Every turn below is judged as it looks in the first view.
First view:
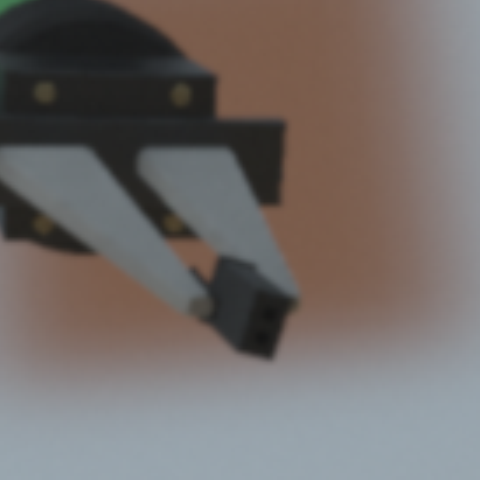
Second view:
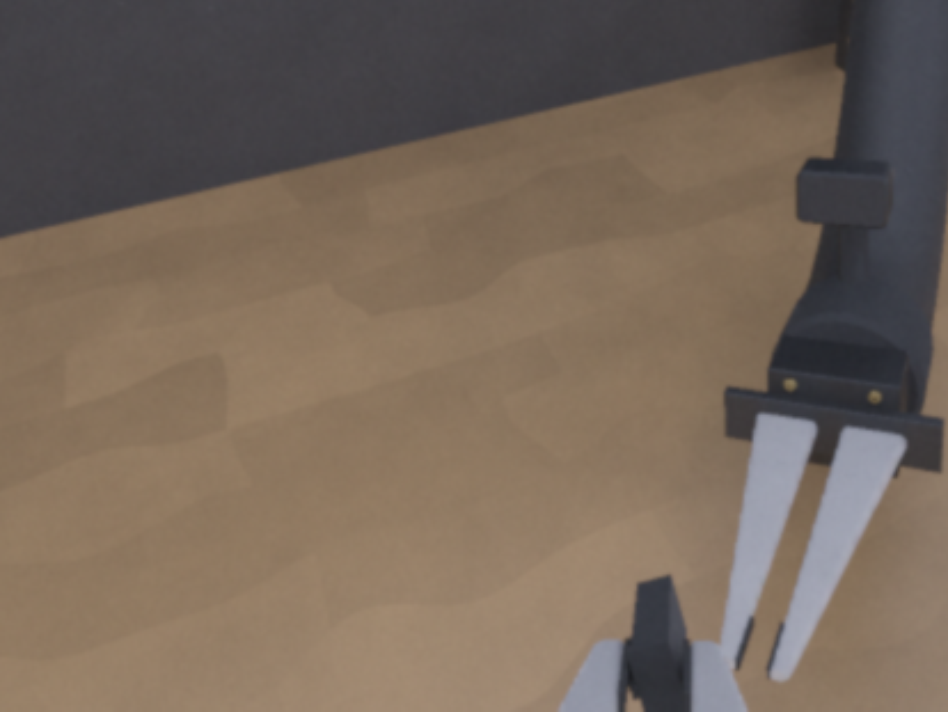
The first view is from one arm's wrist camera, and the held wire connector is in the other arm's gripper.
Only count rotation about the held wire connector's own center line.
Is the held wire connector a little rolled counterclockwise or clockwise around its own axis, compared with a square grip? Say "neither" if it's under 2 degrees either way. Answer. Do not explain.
Clockwise
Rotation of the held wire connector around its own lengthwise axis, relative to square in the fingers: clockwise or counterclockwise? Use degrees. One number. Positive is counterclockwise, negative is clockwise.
-15.9
